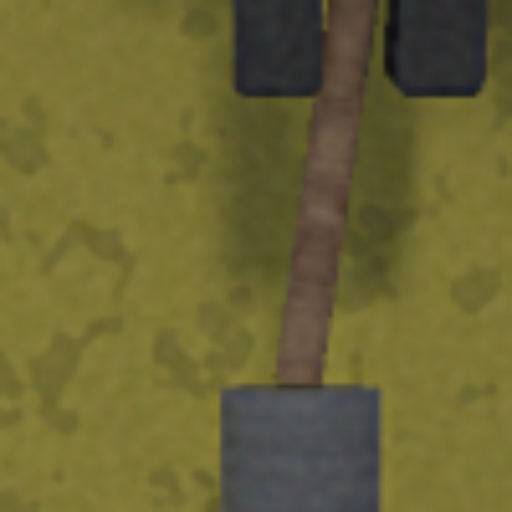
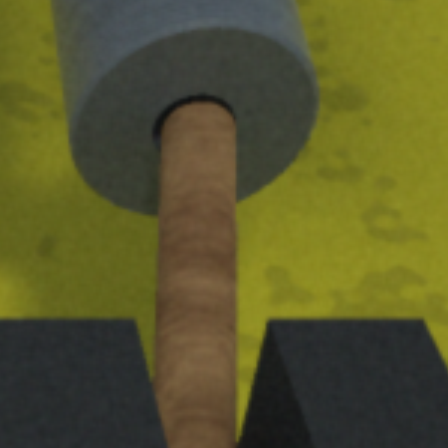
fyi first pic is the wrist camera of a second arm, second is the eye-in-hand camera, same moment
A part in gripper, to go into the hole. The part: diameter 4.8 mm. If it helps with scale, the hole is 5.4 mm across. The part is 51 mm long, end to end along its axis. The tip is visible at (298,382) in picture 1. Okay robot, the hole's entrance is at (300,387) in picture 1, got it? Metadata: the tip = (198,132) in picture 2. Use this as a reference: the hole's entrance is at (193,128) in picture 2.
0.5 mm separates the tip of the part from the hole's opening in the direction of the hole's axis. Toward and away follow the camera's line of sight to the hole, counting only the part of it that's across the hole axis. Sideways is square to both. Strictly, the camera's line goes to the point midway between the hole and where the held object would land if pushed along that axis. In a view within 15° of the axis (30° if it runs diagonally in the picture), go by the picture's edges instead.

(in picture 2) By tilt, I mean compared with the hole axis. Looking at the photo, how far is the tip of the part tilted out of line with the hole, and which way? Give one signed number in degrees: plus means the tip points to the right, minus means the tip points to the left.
8°
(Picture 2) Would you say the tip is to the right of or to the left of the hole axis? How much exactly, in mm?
Right, 0.3 mm
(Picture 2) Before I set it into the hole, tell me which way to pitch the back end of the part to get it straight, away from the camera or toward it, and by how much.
Away from the camera by 3°
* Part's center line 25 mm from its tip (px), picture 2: (194,418)
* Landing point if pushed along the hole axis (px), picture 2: (197,127)
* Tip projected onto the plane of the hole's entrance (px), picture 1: (298,387)
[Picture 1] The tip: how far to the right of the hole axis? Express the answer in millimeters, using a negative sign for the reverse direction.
-0.3
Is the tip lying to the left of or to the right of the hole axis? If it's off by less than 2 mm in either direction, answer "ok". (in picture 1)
ok
